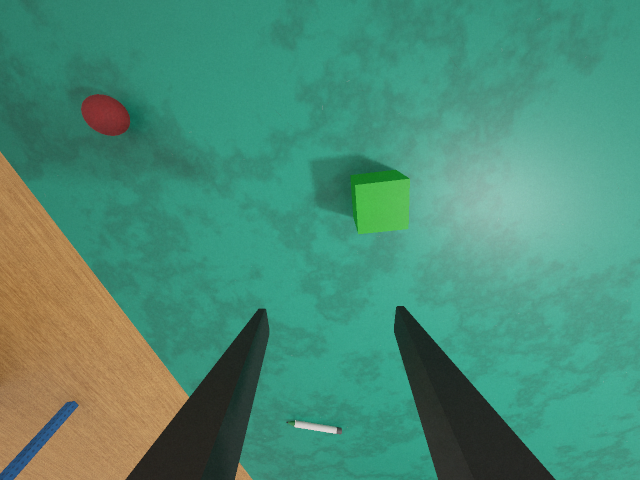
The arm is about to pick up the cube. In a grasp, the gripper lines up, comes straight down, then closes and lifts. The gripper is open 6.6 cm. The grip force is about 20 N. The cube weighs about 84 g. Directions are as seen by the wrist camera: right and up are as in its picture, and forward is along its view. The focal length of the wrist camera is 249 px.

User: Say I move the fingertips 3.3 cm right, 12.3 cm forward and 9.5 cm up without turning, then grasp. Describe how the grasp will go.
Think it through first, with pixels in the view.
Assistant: Open fingertips: (325, 188) and (390, 185)
Their height above the table: 0.3 cm
Way in: a finger hits the cube at (402, 188).
Answer: A finger hits the cube on the way in.

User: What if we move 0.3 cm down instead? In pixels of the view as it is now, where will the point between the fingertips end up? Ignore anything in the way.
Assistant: (330, 324)

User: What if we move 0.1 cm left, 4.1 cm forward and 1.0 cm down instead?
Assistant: (327, 314)
